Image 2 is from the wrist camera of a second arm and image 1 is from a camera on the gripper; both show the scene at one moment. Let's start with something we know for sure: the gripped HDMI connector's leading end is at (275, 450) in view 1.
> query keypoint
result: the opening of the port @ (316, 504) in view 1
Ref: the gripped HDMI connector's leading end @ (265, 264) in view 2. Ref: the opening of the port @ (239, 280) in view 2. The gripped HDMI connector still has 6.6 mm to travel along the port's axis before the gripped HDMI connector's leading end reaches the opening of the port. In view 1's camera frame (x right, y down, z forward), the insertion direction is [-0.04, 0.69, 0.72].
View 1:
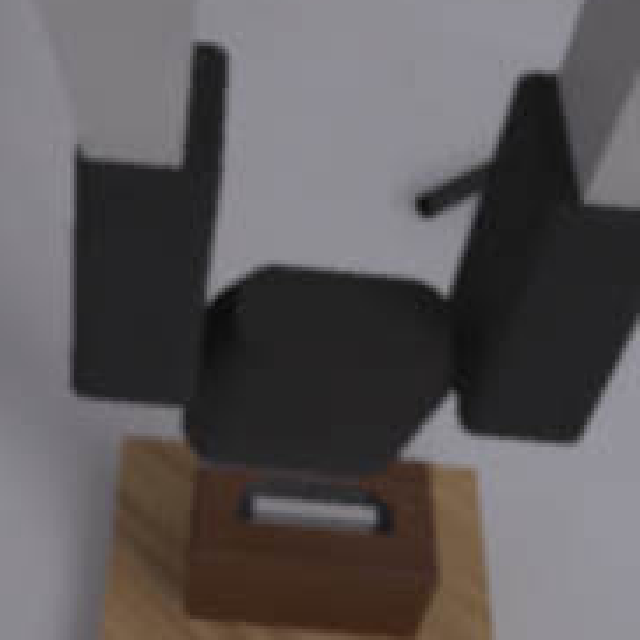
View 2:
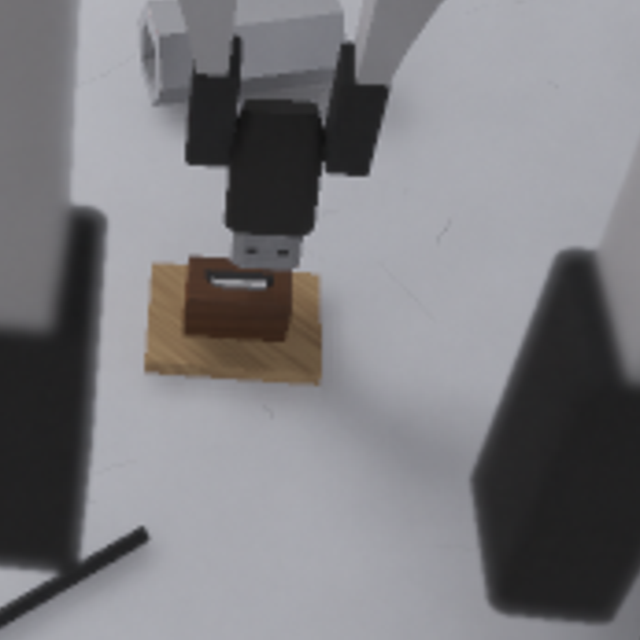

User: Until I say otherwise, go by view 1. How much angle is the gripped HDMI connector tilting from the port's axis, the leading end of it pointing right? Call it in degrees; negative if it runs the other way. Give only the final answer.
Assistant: -5
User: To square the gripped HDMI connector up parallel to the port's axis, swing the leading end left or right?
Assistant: right
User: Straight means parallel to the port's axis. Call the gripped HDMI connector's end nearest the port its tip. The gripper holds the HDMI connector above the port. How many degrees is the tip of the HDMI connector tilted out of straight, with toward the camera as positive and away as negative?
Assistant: -19°
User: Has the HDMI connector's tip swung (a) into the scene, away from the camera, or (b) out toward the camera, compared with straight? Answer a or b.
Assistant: a
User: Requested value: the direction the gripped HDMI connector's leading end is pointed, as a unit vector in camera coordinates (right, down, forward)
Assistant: [-0.03, 0.42, 0.91]
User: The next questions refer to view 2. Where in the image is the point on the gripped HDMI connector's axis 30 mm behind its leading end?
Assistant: (278, 130)
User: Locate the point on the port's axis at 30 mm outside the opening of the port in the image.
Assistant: (255, 180)
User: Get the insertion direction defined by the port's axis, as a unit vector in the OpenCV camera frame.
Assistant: [-0.01, 0.59, 0.81]
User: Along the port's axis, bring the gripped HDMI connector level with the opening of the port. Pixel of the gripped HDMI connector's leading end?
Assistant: (261, 285)
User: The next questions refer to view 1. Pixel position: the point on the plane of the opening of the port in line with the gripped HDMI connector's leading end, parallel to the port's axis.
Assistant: (267, 490)
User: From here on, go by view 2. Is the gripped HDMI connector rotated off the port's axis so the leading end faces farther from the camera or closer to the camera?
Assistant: closer
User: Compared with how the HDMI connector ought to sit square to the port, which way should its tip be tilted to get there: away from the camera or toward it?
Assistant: Away from the camera
